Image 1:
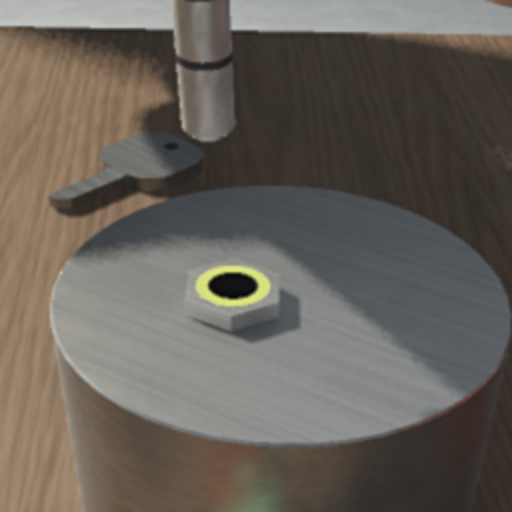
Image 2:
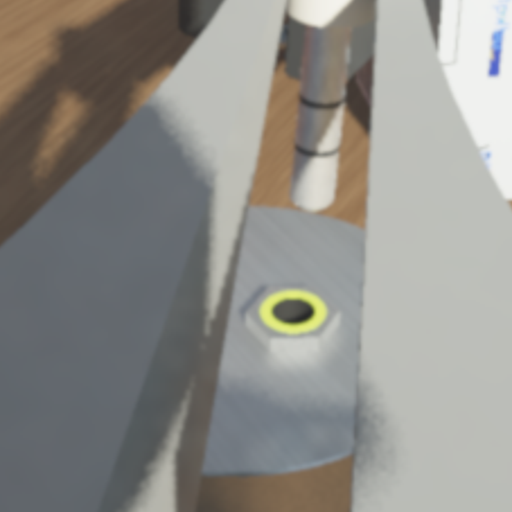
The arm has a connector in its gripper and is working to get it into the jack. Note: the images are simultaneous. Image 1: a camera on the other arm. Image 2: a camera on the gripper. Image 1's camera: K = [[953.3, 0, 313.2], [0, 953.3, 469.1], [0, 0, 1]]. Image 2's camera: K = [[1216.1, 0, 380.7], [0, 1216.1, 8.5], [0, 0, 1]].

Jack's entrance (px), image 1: (233, 285)
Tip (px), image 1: (208, 131)
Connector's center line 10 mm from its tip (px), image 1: (203, 49)
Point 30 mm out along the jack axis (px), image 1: (230, 60)
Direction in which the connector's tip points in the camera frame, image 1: [-0.03, 0.67, 0.74]
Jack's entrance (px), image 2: (293, 311)
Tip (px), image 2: (310, 202)
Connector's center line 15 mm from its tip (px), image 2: (320, 109)
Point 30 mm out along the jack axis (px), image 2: (298, 142)
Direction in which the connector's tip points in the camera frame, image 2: [-0.11, 0.93, 0.34]
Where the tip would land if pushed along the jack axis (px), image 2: (306, 320)
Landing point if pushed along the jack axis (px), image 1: (213, 281)

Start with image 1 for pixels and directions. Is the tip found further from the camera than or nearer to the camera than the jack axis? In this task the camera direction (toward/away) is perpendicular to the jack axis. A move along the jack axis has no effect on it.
Further

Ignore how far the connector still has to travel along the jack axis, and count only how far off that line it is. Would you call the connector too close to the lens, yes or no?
No

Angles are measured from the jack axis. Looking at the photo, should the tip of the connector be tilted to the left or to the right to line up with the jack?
To the left.

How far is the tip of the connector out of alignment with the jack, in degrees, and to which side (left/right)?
2 degrees, right

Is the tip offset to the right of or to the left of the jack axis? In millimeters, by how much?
2.7 mm left

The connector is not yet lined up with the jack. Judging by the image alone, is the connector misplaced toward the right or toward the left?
Toward the left

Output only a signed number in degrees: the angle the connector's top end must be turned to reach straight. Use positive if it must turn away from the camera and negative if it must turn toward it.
4

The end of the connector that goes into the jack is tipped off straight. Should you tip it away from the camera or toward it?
toward

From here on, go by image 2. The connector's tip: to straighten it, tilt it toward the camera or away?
Away, by 3°.

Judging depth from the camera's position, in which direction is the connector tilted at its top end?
Away from the camera's position

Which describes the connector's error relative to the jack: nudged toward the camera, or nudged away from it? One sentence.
It's nudged toward the camera.

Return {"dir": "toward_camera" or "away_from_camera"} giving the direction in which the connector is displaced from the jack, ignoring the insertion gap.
{"dir": "toward_camera"}
